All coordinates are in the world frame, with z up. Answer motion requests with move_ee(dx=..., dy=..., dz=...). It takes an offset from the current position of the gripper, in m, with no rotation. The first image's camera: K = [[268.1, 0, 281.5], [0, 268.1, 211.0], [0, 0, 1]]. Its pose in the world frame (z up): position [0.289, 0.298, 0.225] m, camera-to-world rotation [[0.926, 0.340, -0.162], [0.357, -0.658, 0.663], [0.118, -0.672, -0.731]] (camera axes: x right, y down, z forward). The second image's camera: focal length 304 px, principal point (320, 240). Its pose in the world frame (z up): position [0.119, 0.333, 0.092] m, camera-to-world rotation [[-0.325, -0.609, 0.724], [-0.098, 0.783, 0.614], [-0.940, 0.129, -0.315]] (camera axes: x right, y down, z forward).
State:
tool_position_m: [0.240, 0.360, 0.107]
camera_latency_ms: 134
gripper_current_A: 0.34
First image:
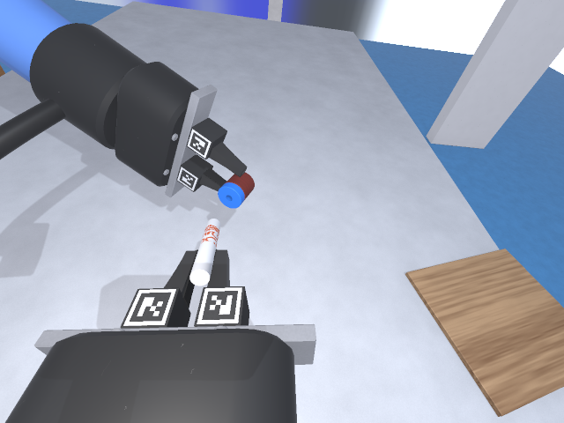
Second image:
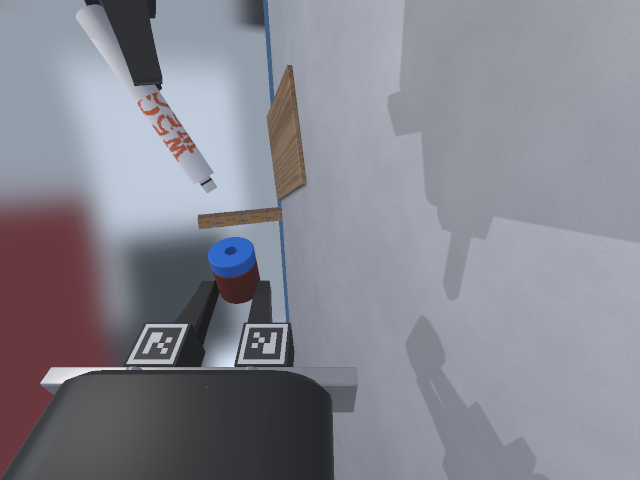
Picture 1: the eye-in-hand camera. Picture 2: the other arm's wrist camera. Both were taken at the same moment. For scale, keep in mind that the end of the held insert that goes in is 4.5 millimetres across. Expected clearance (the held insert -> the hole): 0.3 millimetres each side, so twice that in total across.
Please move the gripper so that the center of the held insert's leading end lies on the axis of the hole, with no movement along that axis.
move_ee(dx=-0.004, dy=0.000, dz=-0.001)
